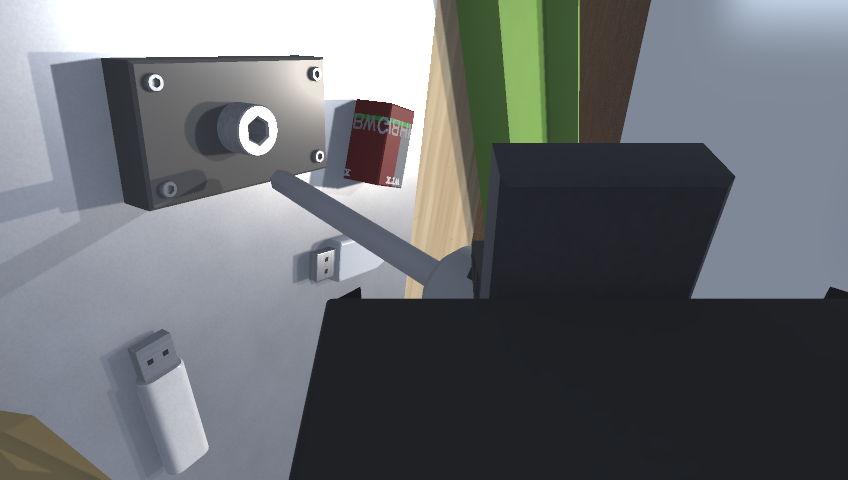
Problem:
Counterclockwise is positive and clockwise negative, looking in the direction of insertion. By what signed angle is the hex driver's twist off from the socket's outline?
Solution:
+13.8°

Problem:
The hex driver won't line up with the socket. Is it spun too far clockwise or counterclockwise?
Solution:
It's spun 13.8° too far counterclockwise.

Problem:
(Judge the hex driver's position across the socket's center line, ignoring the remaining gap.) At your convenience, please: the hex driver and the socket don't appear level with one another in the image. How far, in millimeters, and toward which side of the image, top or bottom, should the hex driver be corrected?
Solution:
Toward the top, 12.9 mm

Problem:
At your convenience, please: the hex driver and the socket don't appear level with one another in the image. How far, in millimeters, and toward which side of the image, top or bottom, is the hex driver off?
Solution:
Toward the bottom, 12.9 mm

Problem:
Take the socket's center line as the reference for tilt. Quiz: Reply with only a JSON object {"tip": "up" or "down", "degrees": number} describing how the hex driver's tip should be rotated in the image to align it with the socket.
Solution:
{"tip": "down", "degrees": 11.2}

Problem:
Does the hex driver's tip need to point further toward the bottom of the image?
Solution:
Yes

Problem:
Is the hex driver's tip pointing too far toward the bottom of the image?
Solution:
No

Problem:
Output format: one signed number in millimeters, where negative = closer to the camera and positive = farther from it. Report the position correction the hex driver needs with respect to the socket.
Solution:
-6.4

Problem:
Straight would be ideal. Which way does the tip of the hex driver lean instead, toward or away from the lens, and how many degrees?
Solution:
Away from the lens, 8.9°

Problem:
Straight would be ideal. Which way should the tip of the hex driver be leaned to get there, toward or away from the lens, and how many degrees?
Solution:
Toward the lens, 8.9°
